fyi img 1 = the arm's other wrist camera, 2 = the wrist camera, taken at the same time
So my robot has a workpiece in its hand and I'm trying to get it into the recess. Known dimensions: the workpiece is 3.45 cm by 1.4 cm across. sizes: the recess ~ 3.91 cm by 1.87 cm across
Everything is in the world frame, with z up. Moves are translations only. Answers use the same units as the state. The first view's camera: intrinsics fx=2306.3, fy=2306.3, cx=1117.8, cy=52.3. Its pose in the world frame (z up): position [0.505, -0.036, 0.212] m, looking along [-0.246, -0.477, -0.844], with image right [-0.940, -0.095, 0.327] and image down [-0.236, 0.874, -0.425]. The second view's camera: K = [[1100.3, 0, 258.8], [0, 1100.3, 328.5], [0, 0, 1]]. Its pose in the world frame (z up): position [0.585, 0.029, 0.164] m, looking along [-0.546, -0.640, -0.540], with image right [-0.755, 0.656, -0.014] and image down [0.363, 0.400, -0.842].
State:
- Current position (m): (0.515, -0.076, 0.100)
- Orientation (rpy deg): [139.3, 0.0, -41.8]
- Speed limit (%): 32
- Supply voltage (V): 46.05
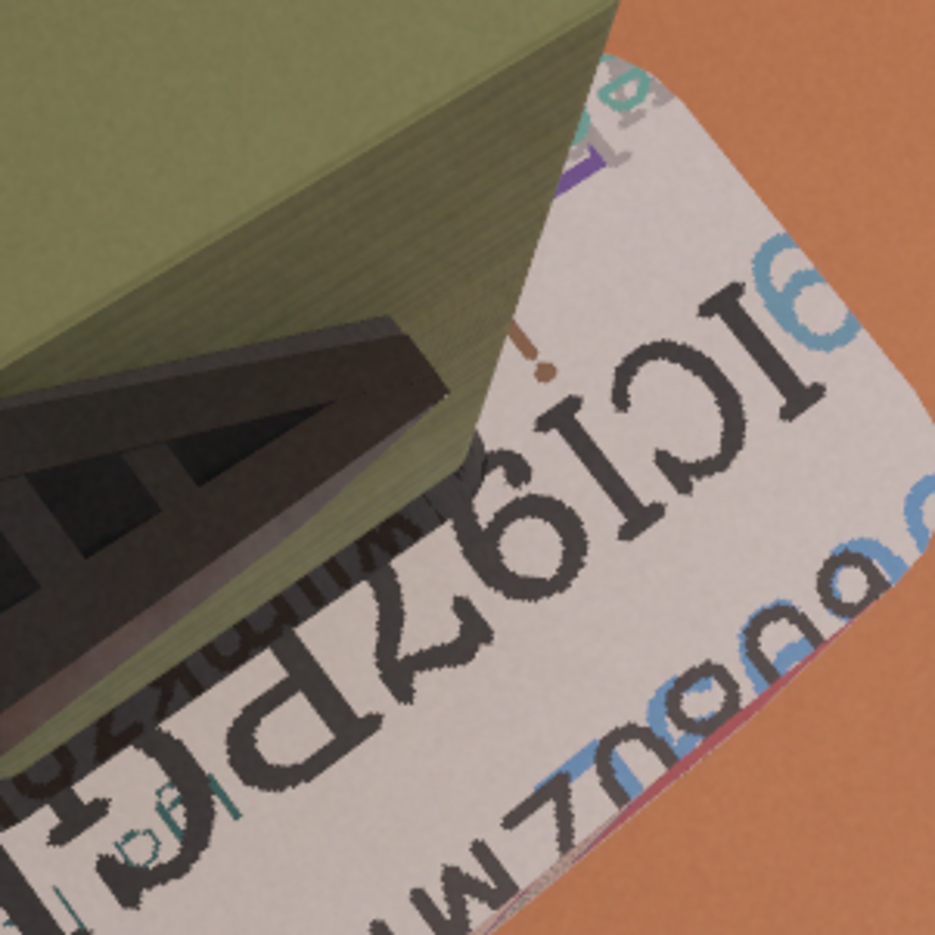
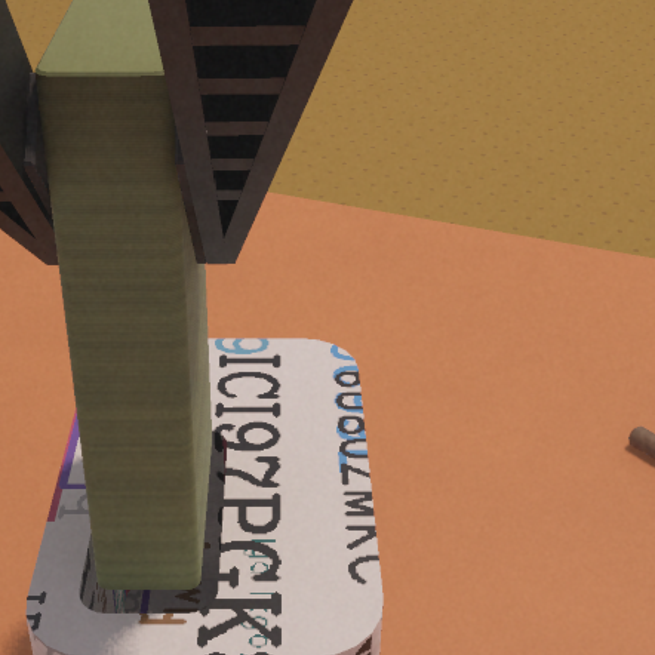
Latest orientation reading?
[139.3, 0.0, -41.8]

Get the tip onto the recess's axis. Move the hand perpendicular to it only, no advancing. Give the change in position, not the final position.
(0.001, 0.001, 0.000)
